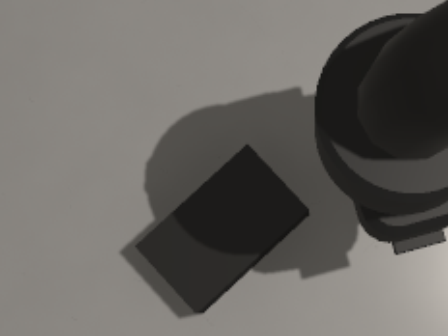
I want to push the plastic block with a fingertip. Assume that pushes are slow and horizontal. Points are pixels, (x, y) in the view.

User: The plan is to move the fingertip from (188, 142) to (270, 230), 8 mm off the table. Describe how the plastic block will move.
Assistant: It slides, and turns clockwise by about 55° (seen from above).
